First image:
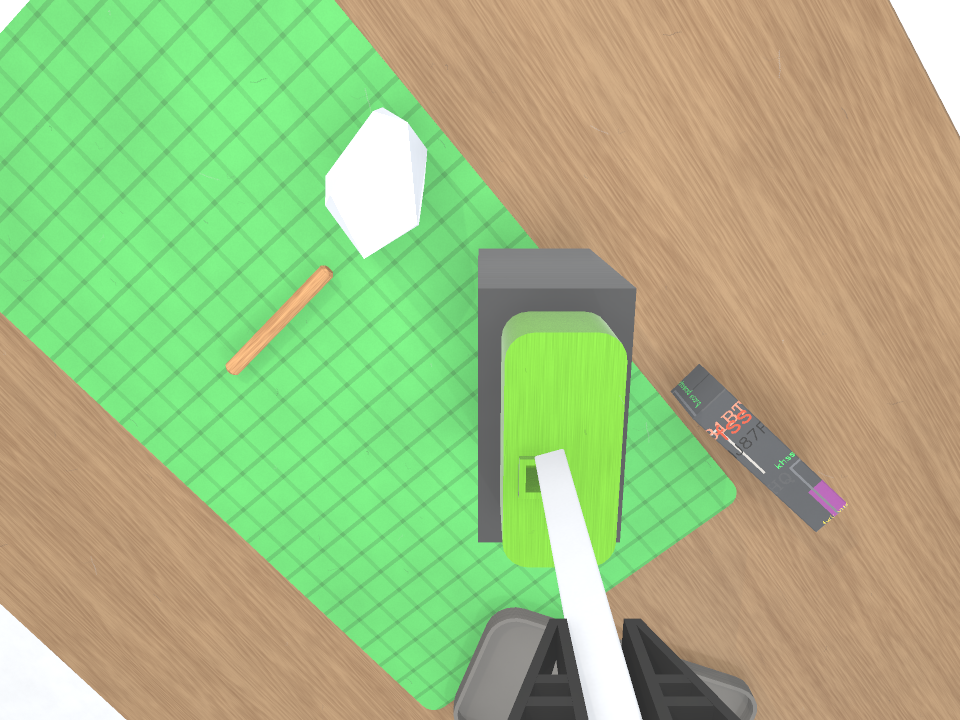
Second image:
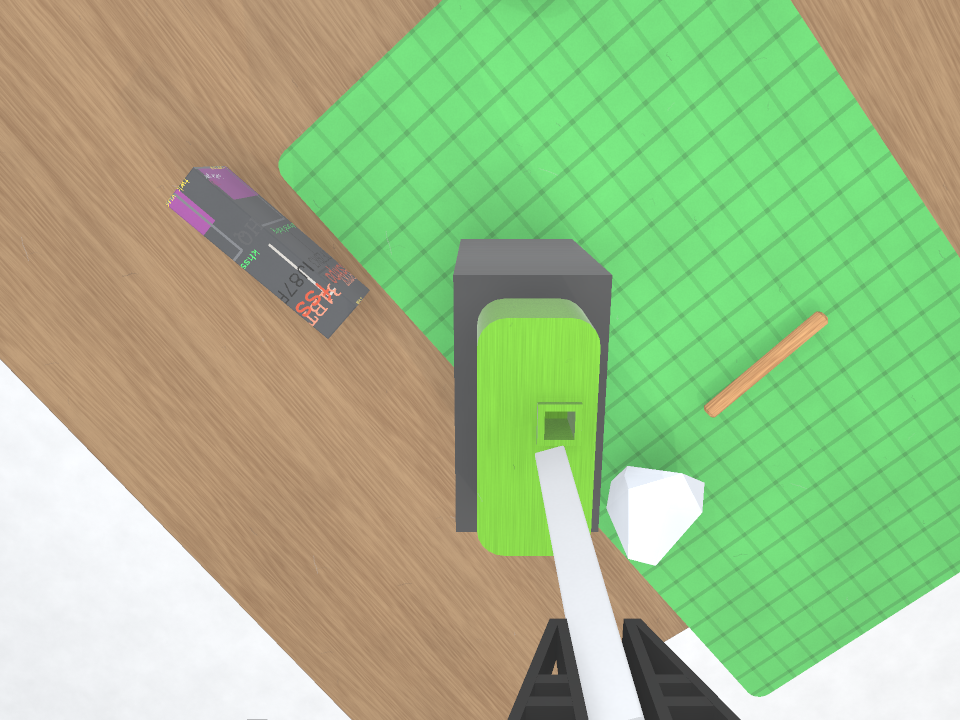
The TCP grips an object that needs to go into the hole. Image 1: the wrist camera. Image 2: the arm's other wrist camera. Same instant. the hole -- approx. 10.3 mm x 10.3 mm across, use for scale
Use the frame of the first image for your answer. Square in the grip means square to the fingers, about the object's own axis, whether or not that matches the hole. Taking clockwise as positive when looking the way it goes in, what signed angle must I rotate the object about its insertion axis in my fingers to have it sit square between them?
16.8°
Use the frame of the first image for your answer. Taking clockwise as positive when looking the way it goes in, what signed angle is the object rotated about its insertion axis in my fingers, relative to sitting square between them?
-16.8°
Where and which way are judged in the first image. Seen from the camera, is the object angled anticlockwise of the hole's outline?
Yes
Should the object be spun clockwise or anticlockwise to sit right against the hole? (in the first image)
clockwise
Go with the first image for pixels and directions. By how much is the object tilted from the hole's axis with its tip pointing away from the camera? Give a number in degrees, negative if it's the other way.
0.0
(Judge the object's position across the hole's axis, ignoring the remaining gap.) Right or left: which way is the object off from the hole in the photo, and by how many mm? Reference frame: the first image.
Right, 5 mm
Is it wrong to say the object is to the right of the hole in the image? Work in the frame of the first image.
No
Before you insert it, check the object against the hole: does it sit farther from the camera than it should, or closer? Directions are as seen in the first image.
Closer
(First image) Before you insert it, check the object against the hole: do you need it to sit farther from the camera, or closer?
Farther
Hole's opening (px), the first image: (540, 479)
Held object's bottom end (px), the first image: (552, 465)
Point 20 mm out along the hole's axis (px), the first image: (546, 507)
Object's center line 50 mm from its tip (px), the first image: (572, 549)
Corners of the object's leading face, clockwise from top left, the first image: (534, 456), (563, 448), (571, 475), (542, 483)
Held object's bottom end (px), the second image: (553, 462)
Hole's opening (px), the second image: (559, 425)
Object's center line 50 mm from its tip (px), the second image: (573, 545)
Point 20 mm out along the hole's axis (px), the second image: (567, 449)
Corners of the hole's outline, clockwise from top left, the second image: (544, 411), (575, 411), (574, 439), (544, 439)
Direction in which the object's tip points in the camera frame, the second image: [0.00, -0.28, 0.96]
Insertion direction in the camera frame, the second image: [0.00, -0.28, 0.96]
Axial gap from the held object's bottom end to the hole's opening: 9 mm
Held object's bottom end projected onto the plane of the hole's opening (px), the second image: (550, 451)
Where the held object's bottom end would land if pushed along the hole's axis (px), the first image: (550, 454)
